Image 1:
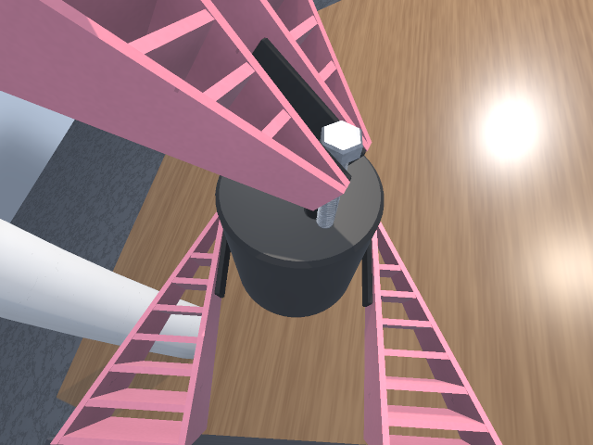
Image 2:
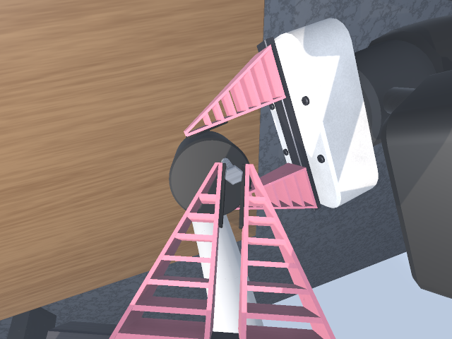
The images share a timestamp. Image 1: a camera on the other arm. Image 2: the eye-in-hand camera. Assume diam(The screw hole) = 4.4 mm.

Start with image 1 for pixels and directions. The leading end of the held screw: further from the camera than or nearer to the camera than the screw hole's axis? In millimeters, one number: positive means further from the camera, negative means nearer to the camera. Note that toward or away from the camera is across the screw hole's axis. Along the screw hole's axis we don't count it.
-2.7
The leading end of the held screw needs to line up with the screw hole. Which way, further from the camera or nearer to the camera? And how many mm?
2.7 mm further
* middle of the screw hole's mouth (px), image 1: (315, 210)
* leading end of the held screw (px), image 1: (324, 221)
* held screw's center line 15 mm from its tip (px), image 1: (333, 179)
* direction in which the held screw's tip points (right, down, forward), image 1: [-0.03, 0.50, 0.86]
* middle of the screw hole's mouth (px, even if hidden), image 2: (220, 168)
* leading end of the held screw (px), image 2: (225, 161)
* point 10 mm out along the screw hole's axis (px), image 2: (223, 173)
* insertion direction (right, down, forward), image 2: [-0.14, -0.23, 0.96]
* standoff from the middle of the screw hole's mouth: 0.3 mm
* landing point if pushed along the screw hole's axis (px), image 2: (225, 161)
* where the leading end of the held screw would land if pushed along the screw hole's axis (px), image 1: (324, 222)
